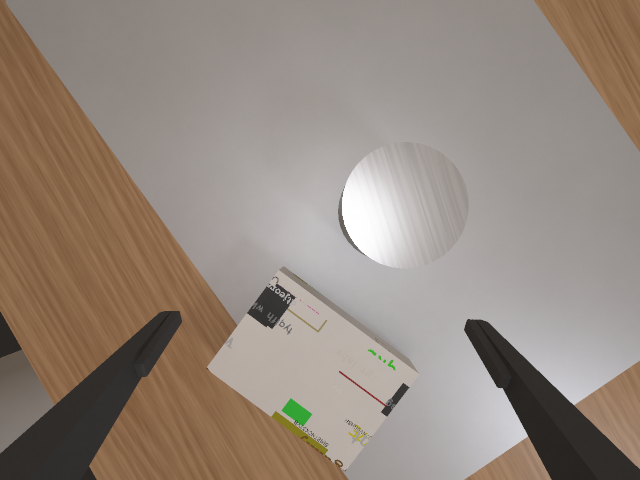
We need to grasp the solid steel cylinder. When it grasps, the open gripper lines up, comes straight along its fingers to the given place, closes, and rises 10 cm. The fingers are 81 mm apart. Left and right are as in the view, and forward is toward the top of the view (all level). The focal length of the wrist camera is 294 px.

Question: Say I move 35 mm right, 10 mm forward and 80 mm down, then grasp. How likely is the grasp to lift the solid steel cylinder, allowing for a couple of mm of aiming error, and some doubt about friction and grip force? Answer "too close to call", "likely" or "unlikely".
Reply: unlikely
